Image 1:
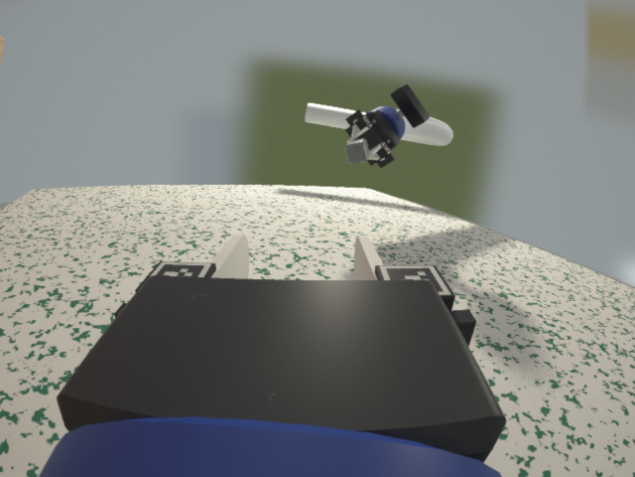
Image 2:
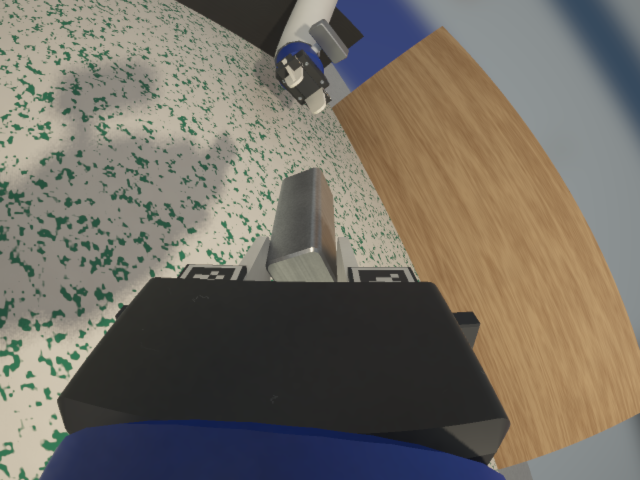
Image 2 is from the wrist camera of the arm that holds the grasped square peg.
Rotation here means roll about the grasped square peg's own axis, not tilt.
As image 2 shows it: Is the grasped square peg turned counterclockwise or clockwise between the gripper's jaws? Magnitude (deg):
Counterclockwise, 23°
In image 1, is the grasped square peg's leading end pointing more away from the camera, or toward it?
Toward
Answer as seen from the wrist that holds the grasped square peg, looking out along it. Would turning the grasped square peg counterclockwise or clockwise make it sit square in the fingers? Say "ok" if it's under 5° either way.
Clockwise
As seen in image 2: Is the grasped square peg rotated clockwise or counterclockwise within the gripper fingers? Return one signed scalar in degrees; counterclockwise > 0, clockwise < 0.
+23
